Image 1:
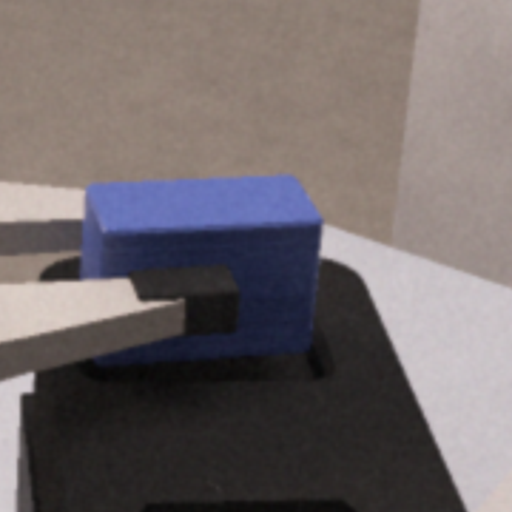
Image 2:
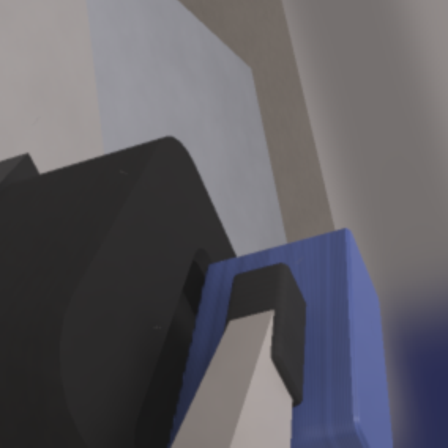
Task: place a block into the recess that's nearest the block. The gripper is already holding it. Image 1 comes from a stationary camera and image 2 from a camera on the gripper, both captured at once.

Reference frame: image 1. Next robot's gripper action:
Turn the block 6° clockwise, as seen from its back end. Move the block 1.9 mm right. Then push it straight in.

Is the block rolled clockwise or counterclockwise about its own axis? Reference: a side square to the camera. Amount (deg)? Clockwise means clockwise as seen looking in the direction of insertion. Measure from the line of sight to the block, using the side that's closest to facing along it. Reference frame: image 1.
counterclockwise, 16°
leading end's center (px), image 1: (192, 333)
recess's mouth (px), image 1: (201, 343)
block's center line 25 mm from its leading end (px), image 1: (202, 221)
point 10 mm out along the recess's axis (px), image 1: (205, 299)
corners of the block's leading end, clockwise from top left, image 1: (80, 315), (280, 303), (307, 353), (98, 366)
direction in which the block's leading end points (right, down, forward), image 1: [-0.07, 0.93, 0.36]
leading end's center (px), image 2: (210, 388)
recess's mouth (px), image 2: (201, 383)
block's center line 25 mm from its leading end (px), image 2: (346, 355)
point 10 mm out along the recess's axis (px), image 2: (254, 370)
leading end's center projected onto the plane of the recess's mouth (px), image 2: (199, 391)
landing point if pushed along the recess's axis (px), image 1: (192, 343)
